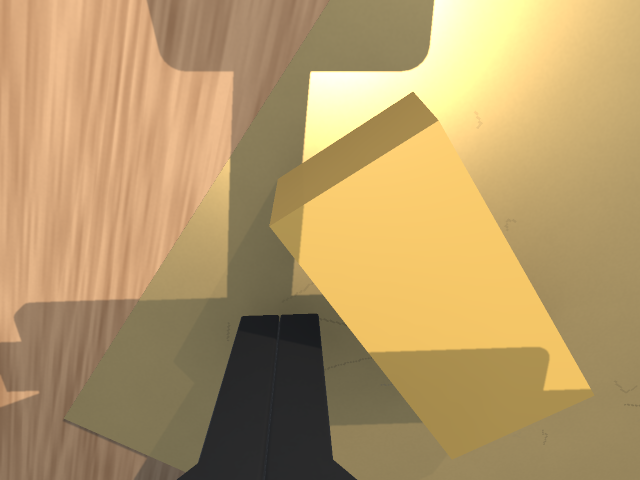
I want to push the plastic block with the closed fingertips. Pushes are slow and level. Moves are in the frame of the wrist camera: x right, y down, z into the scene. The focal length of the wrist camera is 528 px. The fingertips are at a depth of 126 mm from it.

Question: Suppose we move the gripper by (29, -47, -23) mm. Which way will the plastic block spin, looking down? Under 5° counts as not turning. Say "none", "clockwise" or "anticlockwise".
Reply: clockwise
